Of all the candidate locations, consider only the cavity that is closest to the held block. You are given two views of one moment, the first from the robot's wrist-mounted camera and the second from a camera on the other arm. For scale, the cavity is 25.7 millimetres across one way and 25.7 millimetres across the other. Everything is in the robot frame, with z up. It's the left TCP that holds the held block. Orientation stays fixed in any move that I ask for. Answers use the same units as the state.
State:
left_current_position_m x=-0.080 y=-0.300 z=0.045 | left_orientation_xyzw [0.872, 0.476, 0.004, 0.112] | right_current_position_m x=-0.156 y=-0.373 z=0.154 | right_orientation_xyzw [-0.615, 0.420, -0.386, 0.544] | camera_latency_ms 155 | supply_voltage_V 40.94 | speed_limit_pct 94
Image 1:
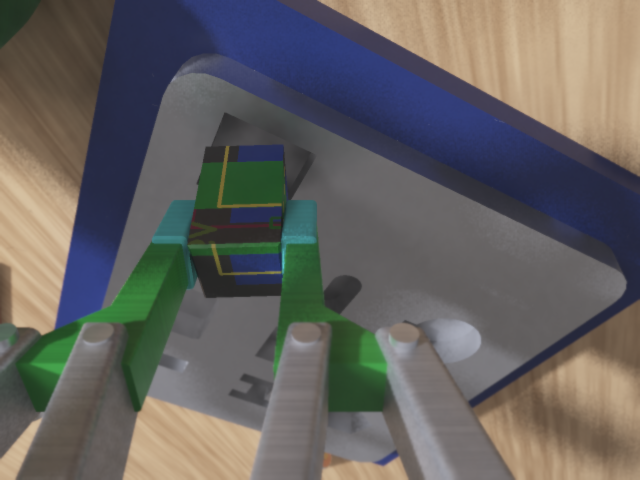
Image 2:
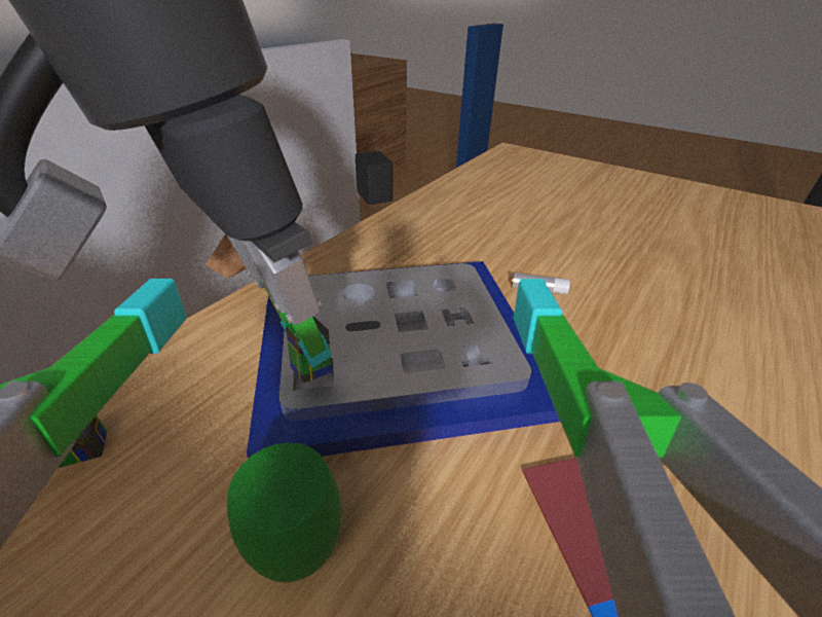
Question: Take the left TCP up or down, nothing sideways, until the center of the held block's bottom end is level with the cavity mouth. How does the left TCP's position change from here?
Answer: x=0.000 y=0.000 z=-0.004
